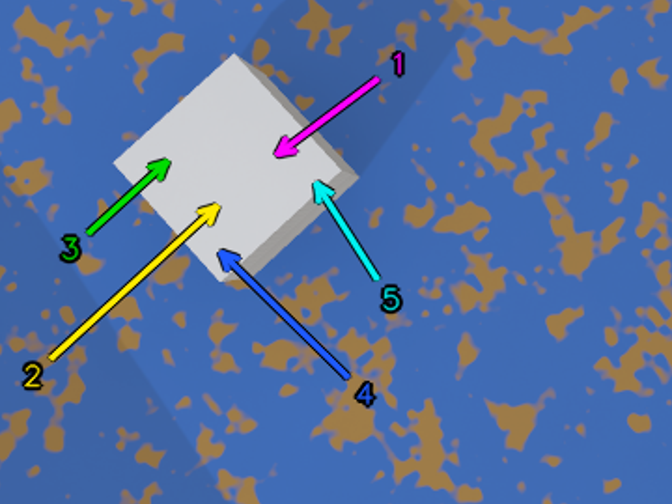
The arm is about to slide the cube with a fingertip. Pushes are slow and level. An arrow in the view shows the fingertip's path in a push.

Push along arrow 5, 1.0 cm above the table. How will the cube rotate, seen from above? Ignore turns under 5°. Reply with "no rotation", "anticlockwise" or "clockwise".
anticlockwise

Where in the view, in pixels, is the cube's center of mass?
(244, 170)

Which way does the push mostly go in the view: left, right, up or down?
up

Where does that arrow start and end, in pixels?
From (376, 278) to (317, 184)
